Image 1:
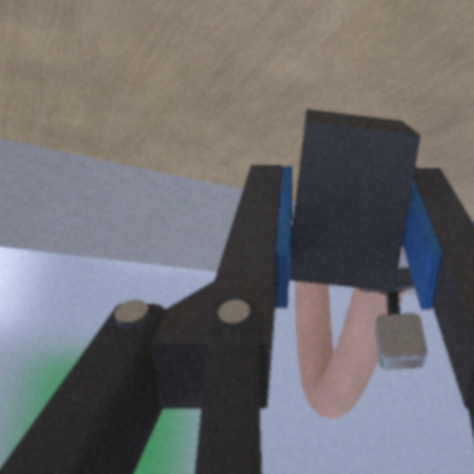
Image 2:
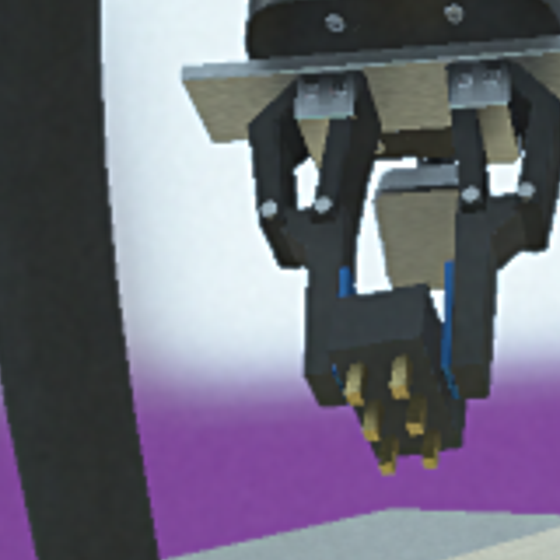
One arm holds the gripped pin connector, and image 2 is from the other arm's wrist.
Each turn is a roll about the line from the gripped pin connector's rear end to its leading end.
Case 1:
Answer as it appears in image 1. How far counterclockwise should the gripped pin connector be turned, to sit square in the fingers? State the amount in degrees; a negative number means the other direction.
6
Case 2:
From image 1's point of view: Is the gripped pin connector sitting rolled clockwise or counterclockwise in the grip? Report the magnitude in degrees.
clockwise, 6°
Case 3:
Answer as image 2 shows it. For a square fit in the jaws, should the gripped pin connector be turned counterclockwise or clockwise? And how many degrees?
clockwise, 6°
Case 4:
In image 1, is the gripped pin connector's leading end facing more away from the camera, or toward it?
away
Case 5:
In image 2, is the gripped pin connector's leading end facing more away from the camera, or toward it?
toward
